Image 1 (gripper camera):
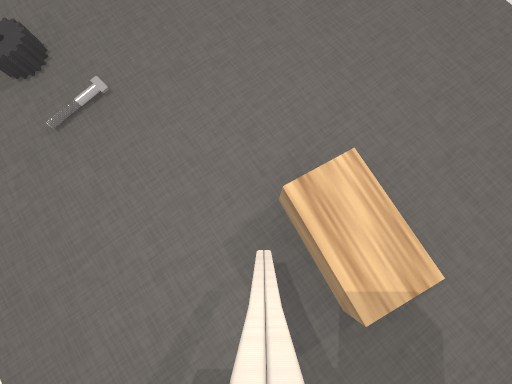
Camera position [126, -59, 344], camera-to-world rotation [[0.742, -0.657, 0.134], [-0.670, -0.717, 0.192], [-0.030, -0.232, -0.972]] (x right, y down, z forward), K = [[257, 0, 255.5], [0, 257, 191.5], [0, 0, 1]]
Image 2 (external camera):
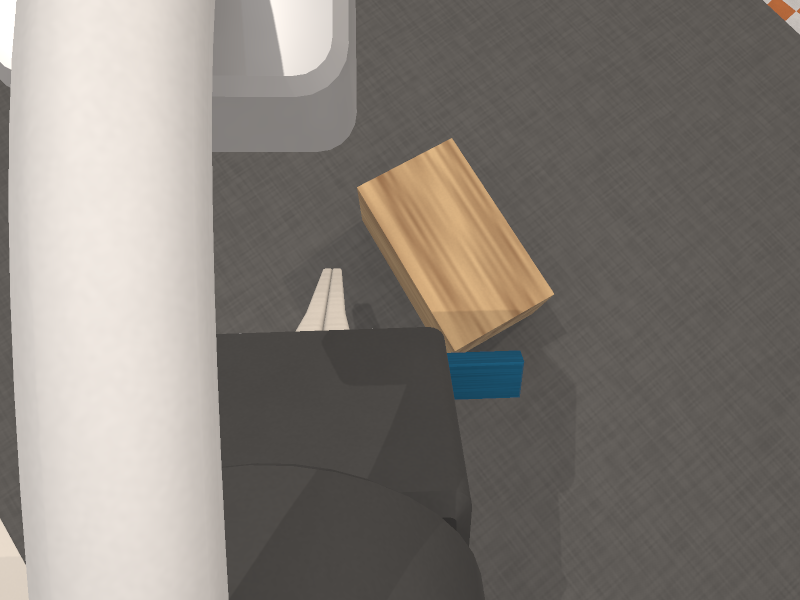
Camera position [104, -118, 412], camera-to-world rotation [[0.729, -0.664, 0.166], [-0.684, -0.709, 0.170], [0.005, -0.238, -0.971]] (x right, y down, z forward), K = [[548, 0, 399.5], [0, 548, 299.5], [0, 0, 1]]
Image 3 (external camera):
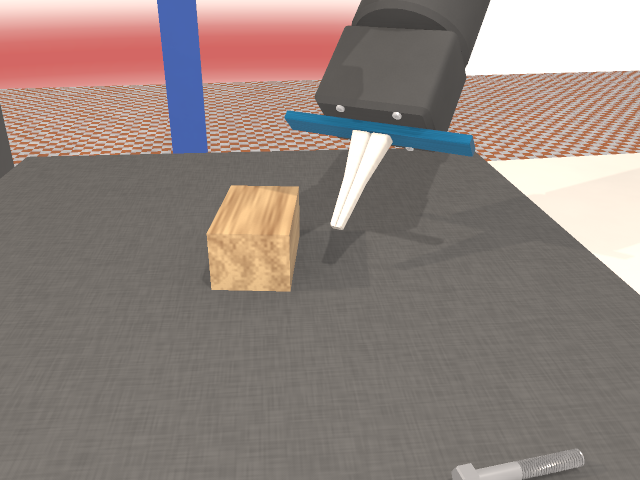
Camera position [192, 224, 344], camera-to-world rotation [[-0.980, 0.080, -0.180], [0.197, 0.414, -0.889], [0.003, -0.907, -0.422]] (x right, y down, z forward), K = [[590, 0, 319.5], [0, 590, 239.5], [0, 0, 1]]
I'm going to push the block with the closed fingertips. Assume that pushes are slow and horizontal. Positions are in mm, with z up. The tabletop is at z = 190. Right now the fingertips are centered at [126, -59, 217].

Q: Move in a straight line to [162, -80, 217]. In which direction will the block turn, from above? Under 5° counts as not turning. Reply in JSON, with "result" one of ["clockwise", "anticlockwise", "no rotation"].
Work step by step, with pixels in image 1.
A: The push goes from [263, 252] to [347, 235].
In image 1, it goes mostly right.
The center of mass is at [348, 232]. Projected to the push's height, it's at [355, 231].
The push's line passes through the center of mass.
Pushing right, through the center of mass, slides it with almost no turn.
Answer: {"result": "no rotation"}

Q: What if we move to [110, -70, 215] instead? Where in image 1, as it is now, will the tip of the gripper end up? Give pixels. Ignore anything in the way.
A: [255, 293]
